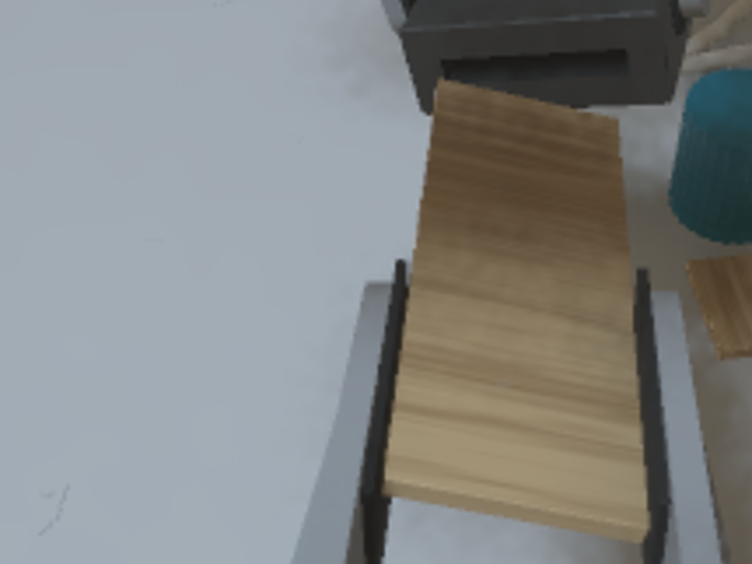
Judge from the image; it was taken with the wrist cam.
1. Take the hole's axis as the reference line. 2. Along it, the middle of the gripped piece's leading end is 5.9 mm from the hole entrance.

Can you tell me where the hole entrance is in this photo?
[533, 67]
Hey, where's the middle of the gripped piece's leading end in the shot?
[527, 105]
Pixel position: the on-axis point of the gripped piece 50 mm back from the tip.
[520, 356]
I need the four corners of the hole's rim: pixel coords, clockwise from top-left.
[439, 59], [626, 48], [630, 74], [446, 84]
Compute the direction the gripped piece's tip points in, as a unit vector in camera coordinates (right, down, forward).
[0.04, -0.58, 0.82]
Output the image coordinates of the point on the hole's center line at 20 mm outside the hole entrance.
[499, 153]
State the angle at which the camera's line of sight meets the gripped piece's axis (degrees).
31 degrees
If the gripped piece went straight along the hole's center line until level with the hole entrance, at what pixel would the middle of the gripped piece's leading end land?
[536, 81]
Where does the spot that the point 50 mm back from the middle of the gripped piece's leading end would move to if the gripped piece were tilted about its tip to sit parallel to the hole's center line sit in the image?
[423, 371]
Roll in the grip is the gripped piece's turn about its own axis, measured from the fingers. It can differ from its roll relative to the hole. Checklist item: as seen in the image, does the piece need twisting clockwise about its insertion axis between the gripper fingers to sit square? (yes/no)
No
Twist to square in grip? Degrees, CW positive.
-13°
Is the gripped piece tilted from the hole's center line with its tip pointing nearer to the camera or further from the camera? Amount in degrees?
further, 7 degrees
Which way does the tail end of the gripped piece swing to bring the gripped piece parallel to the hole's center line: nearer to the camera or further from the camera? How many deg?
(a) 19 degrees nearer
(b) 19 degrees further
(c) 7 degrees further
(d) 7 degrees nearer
c
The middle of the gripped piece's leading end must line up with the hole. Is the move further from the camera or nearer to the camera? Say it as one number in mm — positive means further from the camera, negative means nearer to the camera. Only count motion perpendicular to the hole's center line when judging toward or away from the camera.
-2.0
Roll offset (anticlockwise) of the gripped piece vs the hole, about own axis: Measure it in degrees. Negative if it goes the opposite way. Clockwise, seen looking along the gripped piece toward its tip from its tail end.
-25
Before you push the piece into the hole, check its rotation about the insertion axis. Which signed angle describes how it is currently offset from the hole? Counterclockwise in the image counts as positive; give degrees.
-25°
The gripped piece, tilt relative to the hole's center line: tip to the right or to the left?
left
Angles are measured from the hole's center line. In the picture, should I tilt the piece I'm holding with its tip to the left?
No
